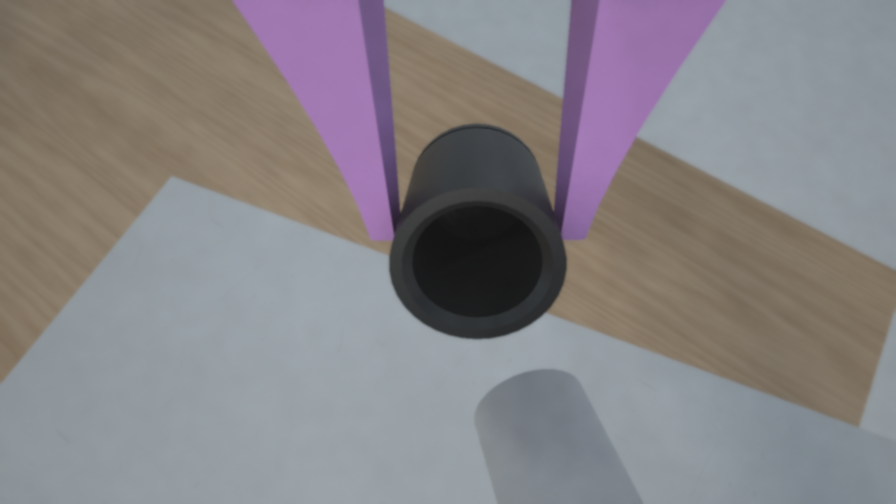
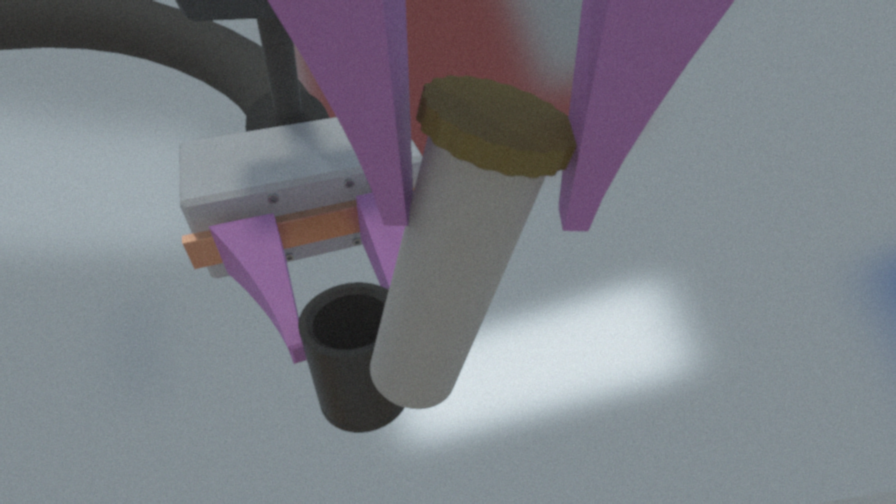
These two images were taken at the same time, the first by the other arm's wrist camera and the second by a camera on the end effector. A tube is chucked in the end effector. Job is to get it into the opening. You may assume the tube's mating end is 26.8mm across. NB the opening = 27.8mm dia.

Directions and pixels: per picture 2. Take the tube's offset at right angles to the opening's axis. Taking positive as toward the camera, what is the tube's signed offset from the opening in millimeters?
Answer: +33 mm
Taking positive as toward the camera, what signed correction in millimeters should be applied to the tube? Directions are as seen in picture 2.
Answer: -33 mm
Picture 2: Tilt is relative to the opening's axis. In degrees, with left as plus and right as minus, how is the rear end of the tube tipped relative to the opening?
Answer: -15°
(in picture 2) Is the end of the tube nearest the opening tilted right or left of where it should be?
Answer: left
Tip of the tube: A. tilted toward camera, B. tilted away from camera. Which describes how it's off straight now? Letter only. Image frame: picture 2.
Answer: B
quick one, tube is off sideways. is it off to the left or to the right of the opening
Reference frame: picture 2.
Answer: to the right
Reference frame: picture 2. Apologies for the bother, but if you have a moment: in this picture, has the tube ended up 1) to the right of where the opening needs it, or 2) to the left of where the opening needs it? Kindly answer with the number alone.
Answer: 1
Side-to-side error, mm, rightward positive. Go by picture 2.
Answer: 18 mm
